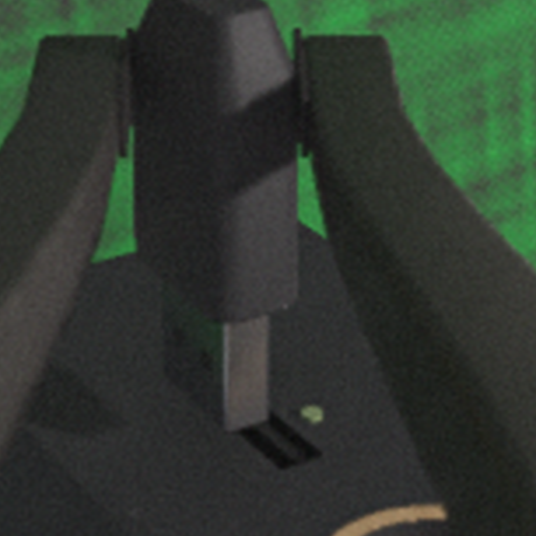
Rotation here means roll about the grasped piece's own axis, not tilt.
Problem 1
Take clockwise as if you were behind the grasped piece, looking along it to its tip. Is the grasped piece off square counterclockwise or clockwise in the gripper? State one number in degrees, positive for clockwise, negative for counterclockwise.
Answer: -30.5
